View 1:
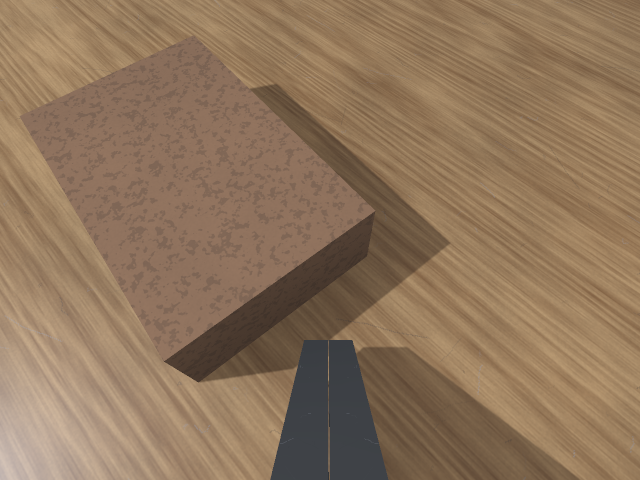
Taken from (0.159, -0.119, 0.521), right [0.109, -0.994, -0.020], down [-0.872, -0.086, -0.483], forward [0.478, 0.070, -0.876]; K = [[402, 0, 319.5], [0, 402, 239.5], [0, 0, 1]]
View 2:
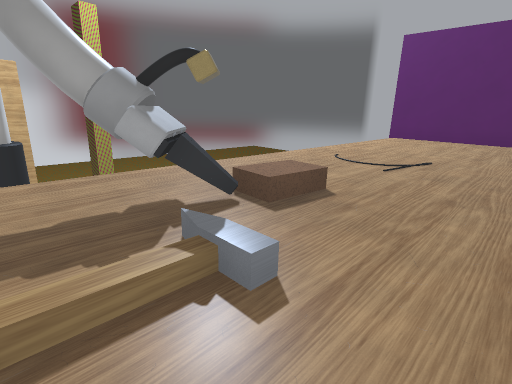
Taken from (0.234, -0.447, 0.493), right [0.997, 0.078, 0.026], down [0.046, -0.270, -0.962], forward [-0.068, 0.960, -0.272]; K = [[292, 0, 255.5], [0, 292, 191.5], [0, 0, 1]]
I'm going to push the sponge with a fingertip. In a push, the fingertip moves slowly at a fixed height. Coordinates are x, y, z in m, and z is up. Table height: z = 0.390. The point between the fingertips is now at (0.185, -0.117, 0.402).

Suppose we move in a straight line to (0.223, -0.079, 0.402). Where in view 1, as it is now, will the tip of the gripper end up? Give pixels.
(229, 234)

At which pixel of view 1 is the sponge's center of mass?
(195, 187)

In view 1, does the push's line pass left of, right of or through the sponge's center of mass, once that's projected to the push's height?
Through it

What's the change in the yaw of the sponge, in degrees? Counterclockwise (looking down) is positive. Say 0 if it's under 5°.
0

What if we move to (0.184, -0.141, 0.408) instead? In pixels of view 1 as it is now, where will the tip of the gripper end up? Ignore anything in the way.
(416, 366)

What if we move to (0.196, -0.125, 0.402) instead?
(359, 325)

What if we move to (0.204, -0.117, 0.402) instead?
(334, 297)
